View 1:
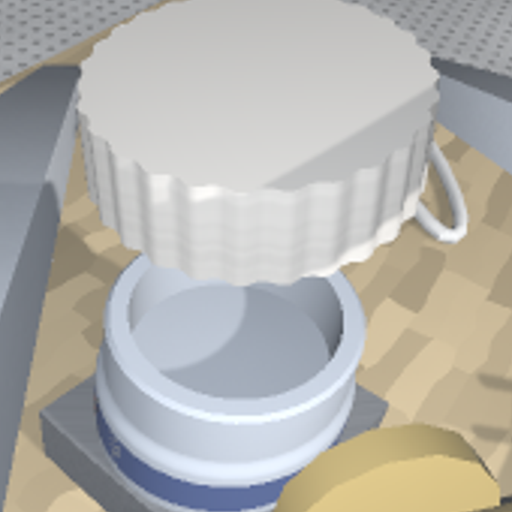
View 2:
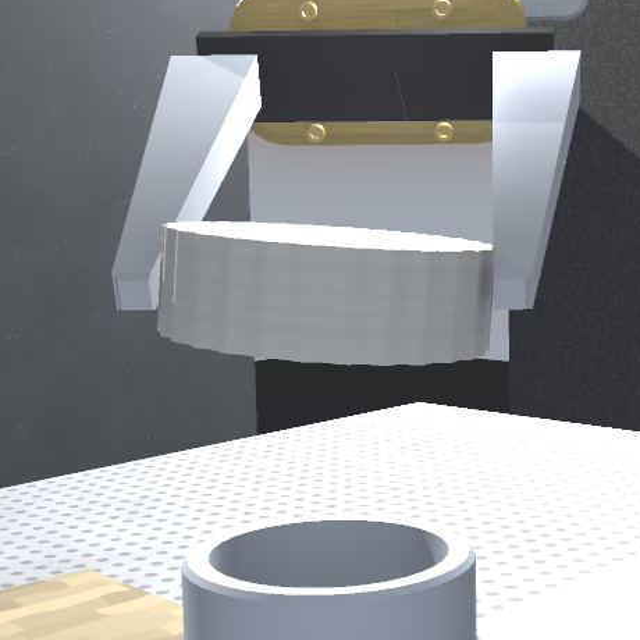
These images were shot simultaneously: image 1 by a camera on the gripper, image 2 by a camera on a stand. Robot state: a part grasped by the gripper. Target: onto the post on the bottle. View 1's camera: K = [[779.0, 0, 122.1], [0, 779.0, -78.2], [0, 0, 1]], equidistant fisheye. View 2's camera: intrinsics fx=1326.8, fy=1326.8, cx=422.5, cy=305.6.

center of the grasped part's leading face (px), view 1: (256, 160)
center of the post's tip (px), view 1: (237, 312)
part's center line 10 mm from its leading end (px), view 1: (257, 115)
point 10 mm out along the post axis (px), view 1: (242, 281)
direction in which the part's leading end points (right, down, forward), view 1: [0.08, 0.93, 0.36]
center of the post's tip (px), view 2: (329, 550)
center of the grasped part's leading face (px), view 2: (324, 337)
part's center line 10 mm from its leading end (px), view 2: (327, 283)
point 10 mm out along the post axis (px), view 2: (328, 498)
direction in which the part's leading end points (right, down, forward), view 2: [-0.07, 0.99, 0.11]
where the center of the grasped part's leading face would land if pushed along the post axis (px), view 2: (330, 553)
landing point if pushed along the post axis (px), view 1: (234, 306)

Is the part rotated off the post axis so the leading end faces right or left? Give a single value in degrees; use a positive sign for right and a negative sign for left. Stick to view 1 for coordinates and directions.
5

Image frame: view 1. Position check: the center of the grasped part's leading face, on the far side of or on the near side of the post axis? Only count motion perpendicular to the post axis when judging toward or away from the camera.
far side

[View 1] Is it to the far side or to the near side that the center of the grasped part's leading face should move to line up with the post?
near side

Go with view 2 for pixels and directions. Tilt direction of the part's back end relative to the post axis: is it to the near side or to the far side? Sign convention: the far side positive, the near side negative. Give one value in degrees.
-1
